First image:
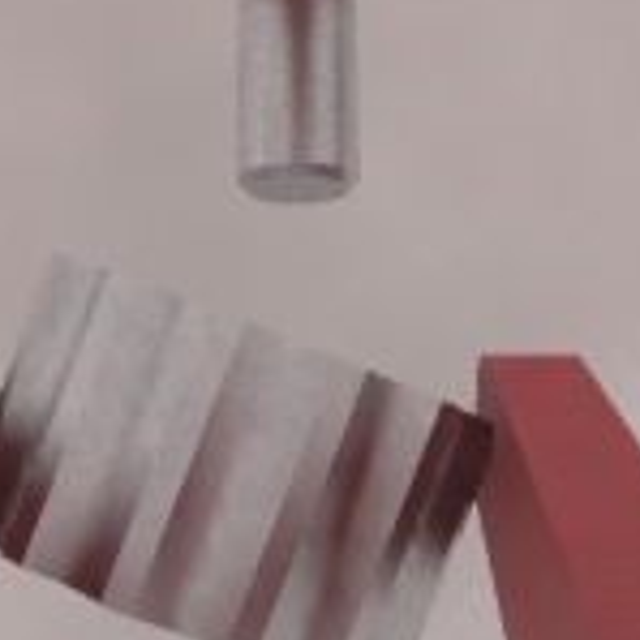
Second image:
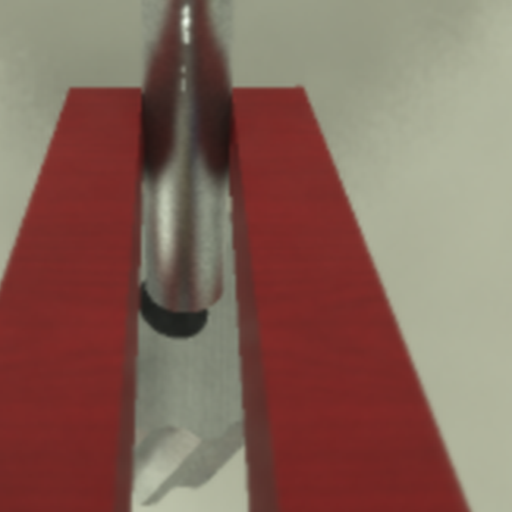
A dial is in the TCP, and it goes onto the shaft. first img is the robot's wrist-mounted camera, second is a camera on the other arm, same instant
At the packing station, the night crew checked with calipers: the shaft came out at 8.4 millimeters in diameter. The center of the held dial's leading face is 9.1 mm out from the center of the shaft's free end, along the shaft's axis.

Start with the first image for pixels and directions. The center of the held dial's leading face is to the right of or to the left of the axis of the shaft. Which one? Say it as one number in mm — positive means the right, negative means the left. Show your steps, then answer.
Leading end at (276,340), shaft at (298,190)
Gap along the axis ≈ 9.1 mm
Pushed straight on, it lands at (275,213)
Its miss has a component of 23.5 px to the left
Scale that way ≈ 14.49 px/mm
Offset = 23.5 / 14.49 = 1.6 mm
=> -1.6
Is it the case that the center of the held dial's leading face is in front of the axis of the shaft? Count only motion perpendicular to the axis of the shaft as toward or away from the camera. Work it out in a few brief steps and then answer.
The first image: leading end at (276,340), shaft at (298,190)
The second image: leading end at (172,305), shaft at (185,288)
Let g be the gap along the axis, d the offset away from the first image's camera, and s the offset to the right in the first image
s ≈ -1.6 mm
In the first image it looks 10.4 mm out along the axis: 0.96 g + 0.28 d = 10.4
In the second image it looks 2.0 mm out along the axis: 0.69 g - 0.73 d + 0.02 s = 2.0
Solving: g = 9.1 mm, d = 5.8 mm
=> no
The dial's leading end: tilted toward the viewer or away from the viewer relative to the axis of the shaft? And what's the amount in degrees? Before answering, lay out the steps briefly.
If it were straight, the dial would be seen about 79° from end-on
It's seen about 88° from end-on
Its tail end leans 88 - 79 = 9° away from the viewer, so its leading end points toward the viewer
=> toward, 9°
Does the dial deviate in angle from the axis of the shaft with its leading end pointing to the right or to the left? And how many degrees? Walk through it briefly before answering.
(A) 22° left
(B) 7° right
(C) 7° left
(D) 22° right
Leading end at (276,340)
10 mm back along its center line: (224,475)
If it were straight, that would be at (277,483)
The difference has a component of 53.7 px to the left
At about 14.51 px/mm, that's 53.7 / 14.51 = 3.7 mm
Its tail end leans asin(3.7 / 10) = 22° that way, so its leading end points to the right
=> D
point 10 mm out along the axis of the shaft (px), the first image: (300,335)
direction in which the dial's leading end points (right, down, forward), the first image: [0.36, -0.93, 0.04]
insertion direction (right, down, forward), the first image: [-0.01, -0.98, 0.22]
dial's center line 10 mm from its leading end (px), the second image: (142,346)
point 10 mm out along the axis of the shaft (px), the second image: (185,349)
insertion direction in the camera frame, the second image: [0.00, -0.81, -0.58]
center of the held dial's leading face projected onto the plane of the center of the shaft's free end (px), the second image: (172,249)
